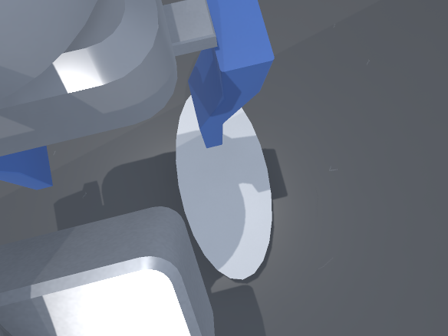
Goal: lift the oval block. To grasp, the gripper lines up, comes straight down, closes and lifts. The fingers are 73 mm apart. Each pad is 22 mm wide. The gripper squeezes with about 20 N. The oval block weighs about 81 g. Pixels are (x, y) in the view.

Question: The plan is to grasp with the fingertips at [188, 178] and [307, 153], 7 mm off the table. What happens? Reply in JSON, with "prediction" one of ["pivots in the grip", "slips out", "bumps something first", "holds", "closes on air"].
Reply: {"prediction": "bumps something first"}
